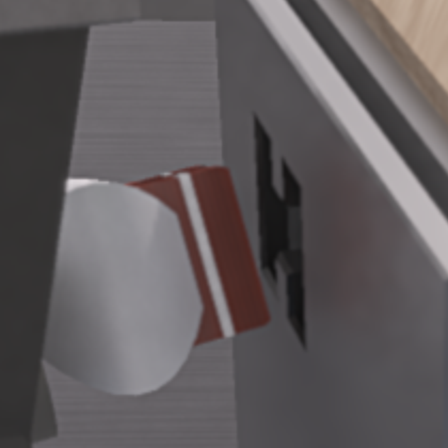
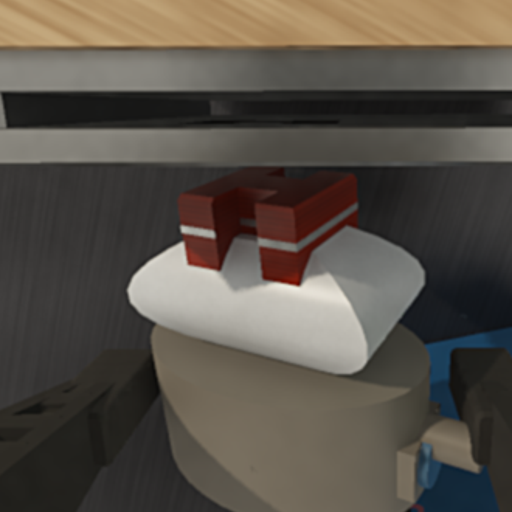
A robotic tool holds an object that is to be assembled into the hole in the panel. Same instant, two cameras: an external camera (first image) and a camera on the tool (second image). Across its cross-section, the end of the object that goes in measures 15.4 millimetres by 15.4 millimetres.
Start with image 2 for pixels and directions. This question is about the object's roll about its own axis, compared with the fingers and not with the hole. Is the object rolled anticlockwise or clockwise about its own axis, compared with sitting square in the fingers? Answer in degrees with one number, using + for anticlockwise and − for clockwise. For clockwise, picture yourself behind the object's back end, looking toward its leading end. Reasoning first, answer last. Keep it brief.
Across its leading end, its midline runs from (221, 177) to (325, 189)
Square in the fingers, that would run from (210, 184) to (332, 181)
So it's rolled about 25° anticlockwise
Answer: +25
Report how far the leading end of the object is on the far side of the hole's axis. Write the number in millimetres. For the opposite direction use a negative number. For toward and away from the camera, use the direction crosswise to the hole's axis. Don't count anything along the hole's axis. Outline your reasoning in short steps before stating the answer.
Image 2: leading end at (271, 182), hole at (268, 147)
Image 1: leading end at (237, 241), hole at (279, 230)
Let g be the gap along the axis, d the offset away from image 2's camera, and s the offset to the right in image 2
s ≈ 0.1 mm
In image 2 it looks 4.1 mm out along the axis: 1.0 g - 0.07 d = 4.1
In image 1 it looks 0.5 mm across the axis (down is positive): 0.8 d + 0.6 s = 0.5
Solving: g = 4.1 mm, d = 0.5 mm
Answer: +0.5
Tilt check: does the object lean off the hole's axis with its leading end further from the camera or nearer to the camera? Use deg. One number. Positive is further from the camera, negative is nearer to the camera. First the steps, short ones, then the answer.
Leading end at (271, 182)
30 mm back along its center line: (288, 389)
If it were straight, that would be at (281, 406)
The difference has a component of 15.0 px further from the camera
At about 3.73 px/mm, that's 15.0 / 3.73 = 4.0 mm
Its back end leans asin(4.0 / 30) = 8° that way, so its leading end points nearer to the camera
Answer: -8
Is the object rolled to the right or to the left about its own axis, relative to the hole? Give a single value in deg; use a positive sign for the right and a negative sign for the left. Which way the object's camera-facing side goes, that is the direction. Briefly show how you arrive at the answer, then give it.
Across its leading end, its midline runs from (221, 177) to (325, 189)
Matched to the hole, that would run from (210, 184) to (332, 181)
So it's rolled about 25° to the left
Answer: -25
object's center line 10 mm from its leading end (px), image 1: (137, 268)
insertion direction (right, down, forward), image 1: [0.93, -0.17, 0.33]
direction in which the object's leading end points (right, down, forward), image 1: [0.92, -0.29, 0.26]
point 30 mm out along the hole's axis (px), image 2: (279, 380)
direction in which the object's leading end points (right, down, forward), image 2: [-0.02, -0.92, -0.38]
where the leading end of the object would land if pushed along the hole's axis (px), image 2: (269, 147)
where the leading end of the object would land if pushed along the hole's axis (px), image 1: (279, 235)
